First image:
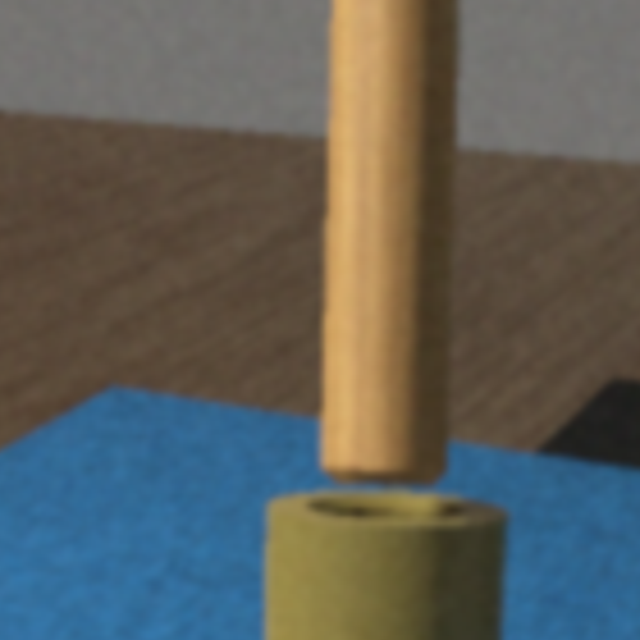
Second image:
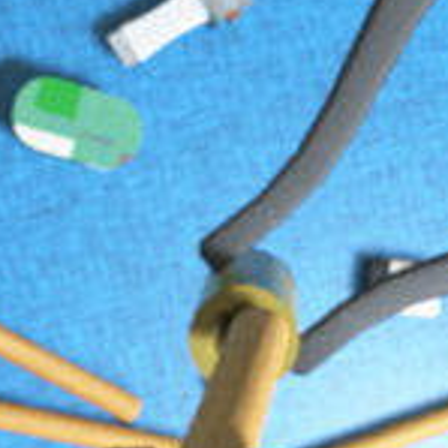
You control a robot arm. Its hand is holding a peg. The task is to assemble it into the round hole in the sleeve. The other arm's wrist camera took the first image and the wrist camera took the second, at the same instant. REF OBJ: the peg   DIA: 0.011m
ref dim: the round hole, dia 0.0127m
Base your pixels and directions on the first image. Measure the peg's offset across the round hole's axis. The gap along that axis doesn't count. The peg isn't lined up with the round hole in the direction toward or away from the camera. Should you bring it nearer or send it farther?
Farther

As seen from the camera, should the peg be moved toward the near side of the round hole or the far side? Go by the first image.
far

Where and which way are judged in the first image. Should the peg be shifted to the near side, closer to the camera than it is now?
No

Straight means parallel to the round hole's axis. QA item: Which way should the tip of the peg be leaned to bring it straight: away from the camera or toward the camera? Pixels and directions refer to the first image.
The tip should be leaned 7.5° away from the camera.

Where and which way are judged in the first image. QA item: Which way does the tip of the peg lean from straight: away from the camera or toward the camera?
The tip leans 7.5° toward the camera.

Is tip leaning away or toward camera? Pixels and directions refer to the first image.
toward
